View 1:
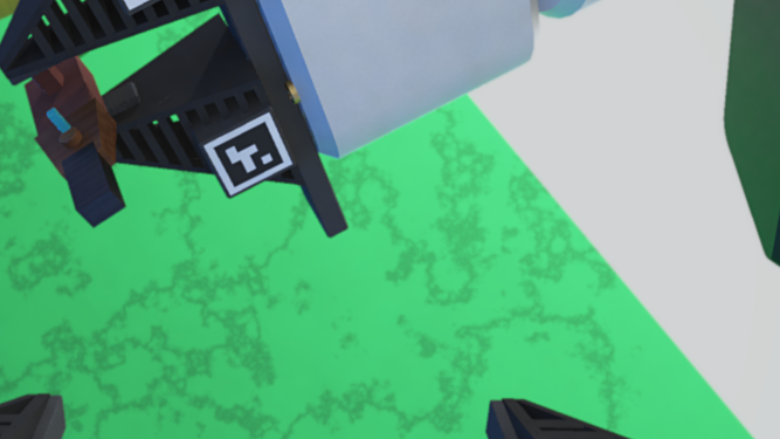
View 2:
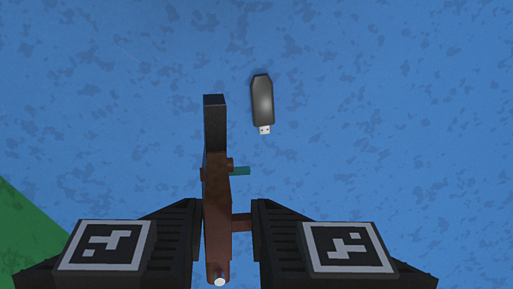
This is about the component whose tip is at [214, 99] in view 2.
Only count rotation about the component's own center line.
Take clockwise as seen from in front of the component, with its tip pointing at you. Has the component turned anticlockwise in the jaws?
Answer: yes

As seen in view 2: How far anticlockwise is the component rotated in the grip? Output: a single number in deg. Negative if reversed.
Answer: 6

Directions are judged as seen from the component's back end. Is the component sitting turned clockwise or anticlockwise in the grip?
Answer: clockwise

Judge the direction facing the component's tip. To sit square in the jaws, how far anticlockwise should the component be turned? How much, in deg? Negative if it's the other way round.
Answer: -6
